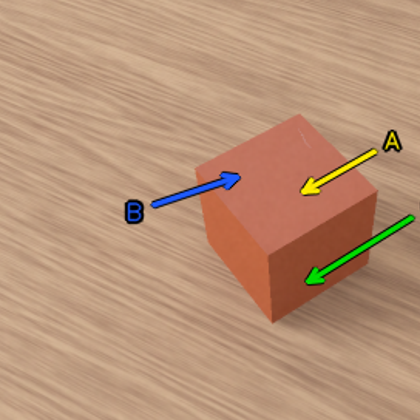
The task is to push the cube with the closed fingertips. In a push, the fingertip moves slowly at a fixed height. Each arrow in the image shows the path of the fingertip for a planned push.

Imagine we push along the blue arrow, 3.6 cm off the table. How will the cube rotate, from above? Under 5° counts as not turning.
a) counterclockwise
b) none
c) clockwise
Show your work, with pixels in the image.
The push goes from [153, 204] to [236, 177].
In the image, it goes mostly right.
The center of mass is at [286, 218]. Projected to the push's height, it's at [285, 198].
The push's line passes above the center of mass.
Pushing right, above the center of mass, turns it clockwise.
Answer: c
